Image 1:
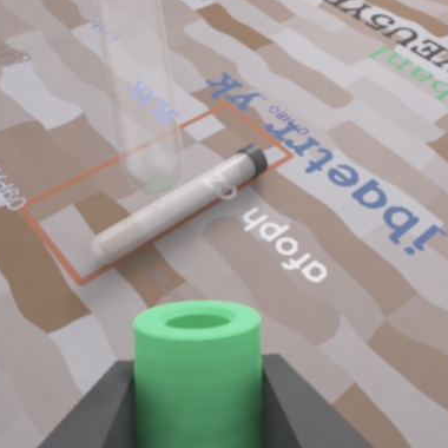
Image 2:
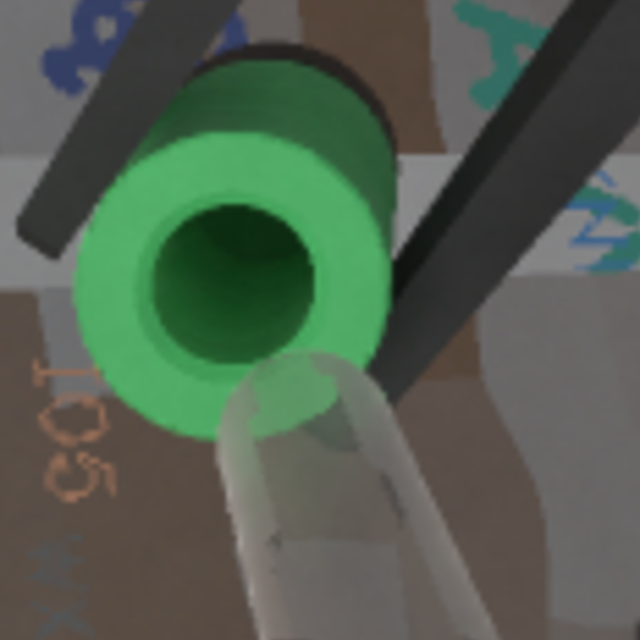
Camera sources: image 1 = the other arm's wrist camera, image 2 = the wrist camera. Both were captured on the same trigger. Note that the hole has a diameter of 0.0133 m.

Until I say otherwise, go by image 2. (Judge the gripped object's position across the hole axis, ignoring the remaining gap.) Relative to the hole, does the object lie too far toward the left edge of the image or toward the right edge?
It lies too far toward the right edge.

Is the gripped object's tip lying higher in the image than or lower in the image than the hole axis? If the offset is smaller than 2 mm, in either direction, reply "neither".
Lower

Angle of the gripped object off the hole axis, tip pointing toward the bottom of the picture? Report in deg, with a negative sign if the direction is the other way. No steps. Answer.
-0.4
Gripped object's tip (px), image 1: (157, 192)
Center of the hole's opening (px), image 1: (197, 317)
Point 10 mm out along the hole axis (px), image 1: (196, 267)
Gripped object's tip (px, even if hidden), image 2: (297, 415)
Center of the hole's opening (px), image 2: (232, 288)
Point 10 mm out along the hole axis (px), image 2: (222, 317)
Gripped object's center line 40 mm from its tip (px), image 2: (365, 610)
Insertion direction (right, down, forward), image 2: [-0.08, -0.04, 1.00]
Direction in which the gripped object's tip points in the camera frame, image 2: [-0.22, -0.05, 0.97]
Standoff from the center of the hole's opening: 25.2 mm
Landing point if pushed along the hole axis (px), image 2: (313, 329)
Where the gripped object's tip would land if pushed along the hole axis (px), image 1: (160, 319)

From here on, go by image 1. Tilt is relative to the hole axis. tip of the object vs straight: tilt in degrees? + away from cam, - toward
+4.3°

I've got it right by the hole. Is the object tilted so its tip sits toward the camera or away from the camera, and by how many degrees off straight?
Tip away from the camera, 4.3°
